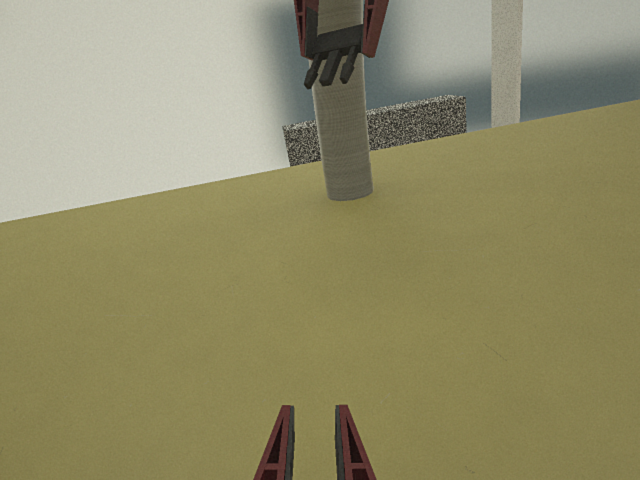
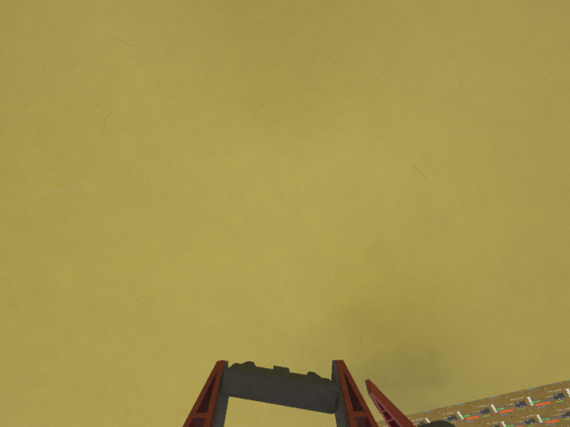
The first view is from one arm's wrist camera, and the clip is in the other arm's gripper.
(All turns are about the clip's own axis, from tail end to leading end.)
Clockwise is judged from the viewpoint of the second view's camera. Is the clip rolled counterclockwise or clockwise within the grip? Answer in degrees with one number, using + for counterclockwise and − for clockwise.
-9.3
